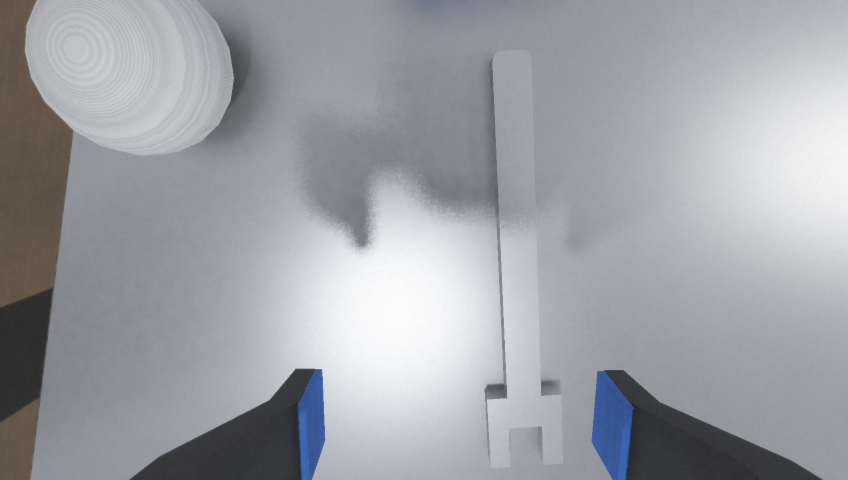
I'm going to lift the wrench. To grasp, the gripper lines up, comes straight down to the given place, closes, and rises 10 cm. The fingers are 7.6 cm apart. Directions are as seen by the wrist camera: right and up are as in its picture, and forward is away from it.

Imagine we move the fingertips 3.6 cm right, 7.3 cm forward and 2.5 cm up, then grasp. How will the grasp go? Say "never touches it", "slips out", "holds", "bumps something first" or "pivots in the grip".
never touches it

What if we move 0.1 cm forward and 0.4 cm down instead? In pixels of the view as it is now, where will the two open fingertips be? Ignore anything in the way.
[324, 419] and [592, 421]

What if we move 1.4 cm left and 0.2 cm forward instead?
[276, 402] and [542, 404]

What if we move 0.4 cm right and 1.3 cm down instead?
[339, 451] and [609, 453]

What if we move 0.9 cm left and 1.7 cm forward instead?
[306, 386] and [545, 387]

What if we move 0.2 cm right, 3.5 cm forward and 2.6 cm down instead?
[351, 444] and [564, 445]

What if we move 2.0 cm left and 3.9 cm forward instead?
[292, 367] and [500, 368]
